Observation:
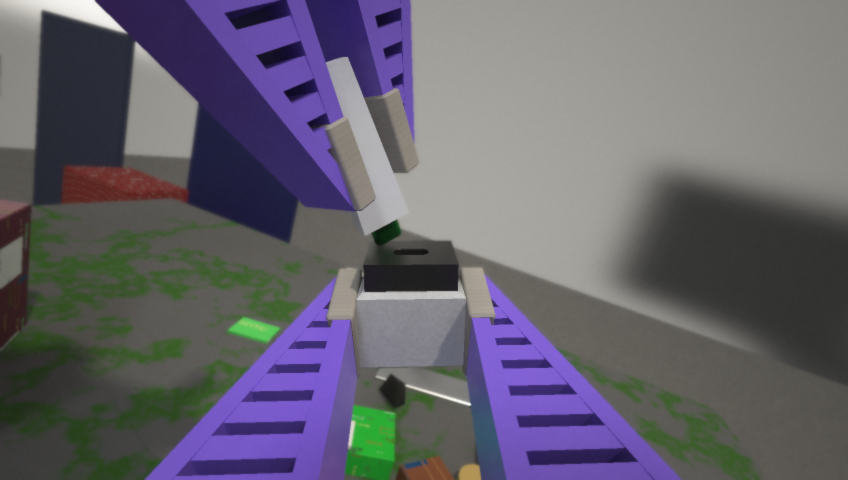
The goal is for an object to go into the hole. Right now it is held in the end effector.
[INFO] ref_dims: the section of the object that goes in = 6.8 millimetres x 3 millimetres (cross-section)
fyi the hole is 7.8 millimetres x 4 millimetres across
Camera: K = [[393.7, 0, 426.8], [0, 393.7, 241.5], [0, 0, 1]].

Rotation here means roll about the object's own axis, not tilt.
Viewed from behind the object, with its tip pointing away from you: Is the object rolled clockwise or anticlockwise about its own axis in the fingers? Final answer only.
Clockwise
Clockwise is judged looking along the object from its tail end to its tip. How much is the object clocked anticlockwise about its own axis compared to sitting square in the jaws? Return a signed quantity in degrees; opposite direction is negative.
-25.5
